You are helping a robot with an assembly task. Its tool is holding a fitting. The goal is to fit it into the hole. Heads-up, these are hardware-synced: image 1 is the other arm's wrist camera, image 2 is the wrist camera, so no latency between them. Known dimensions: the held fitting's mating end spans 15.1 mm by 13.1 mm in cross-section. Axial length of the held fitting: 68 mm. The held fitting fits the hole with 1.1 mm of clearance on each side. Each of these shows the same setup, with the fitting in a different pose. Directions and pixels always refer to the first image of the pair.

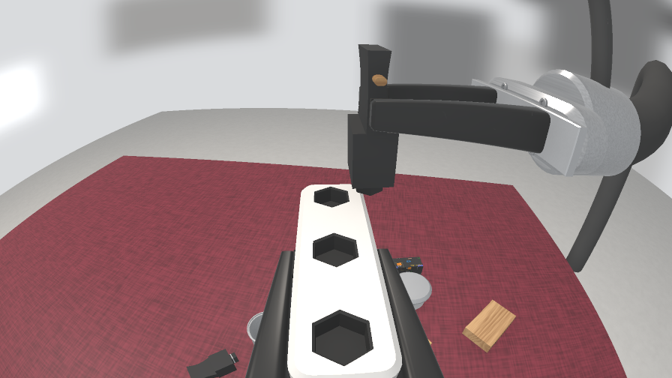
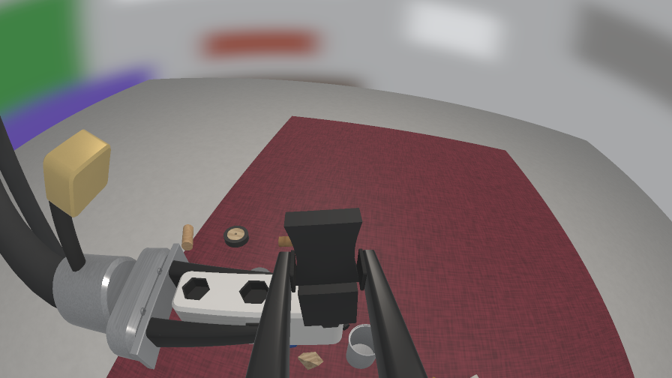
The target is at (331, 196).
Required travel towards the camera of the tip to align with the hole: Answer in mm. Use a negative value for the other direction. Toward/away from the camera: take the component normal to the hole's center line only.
7

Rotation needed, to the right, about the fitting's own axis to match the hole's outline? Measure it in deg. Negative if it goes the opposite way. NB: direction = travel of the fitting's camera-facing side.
0

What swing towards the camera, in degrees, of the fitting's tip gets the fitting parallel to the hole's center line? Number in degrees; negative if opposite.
4
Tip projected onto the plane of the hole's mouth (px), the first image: (368, 190)

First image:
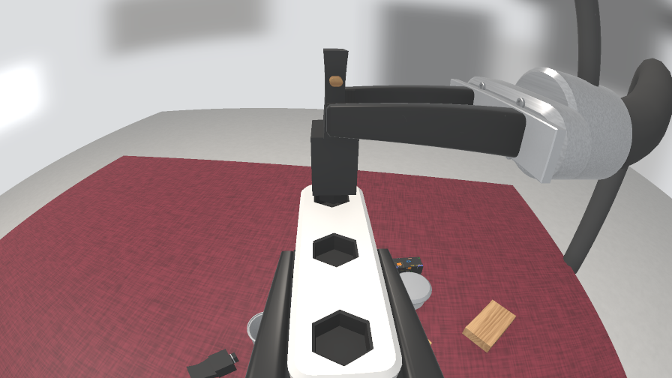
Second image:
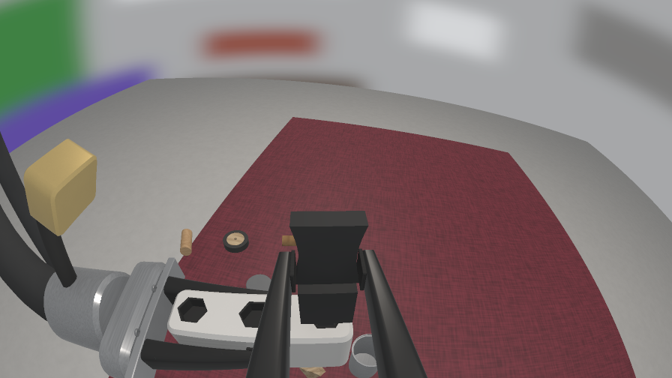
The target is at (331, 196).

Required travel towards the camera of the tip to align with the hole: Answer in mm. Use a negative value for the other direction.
0

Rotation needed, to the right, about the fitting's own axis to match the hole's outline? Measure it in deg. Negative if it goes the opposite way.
0

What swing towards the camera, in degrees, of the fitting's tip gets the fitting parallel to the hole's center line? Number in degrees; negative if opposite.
0
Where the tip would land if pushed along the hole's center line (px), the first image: (332, 196)
